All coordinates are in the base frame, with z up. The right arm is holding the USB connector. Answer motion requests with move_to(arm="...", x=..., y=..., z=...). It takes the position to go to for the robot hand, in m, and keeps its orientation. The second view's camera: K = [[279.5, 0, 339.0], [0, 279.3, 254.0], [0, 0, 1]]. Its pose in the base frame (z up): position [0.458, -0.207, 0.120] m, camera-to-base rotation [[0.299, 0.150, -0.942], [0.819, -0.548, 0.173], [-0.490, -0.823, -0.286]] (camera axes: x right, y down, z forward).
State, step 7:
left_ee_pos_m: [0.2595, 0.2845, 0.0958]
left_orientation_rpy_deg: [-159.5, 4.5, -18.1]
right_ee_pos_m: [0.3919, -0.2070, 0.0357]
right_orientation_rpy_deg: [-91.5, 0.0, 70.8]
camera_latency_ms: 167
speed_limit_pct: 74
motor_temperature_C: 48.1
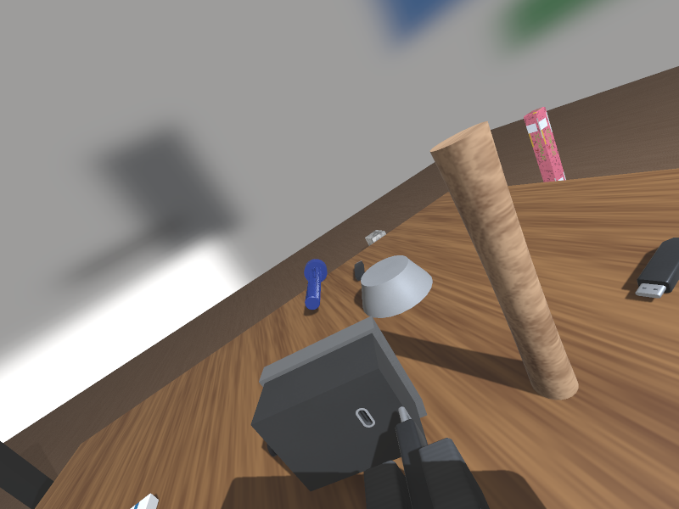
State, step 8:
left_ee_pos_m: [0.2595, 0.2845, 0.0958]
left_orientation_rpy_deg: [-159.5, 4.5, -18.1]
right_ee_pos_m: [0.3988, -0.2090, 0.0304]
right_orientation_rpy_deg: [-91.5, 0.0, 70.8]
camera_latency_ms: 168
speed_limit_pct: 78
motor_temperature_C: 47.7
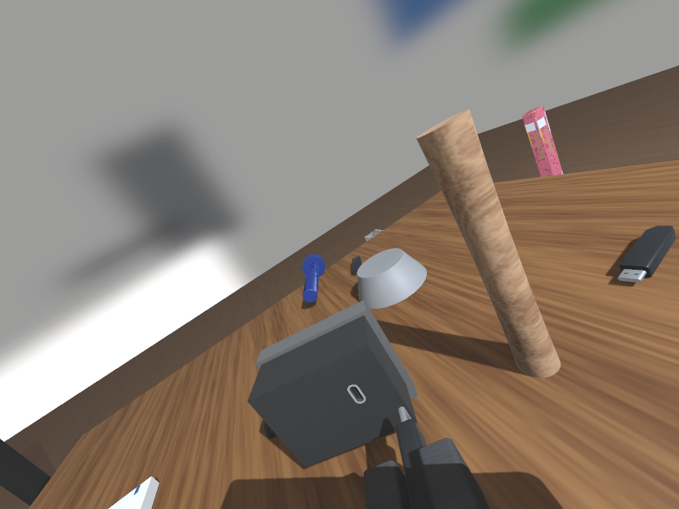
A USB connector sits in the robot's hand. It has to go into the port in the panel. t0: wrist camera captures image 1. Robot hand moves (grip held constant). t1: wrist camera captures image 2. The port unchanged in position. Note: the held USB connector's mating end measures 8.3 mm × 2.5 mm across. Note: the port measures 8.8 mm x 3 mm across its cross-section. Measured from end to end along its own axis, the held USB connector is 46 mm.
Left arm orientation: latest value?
[-159.5, 4.5, -18.1]
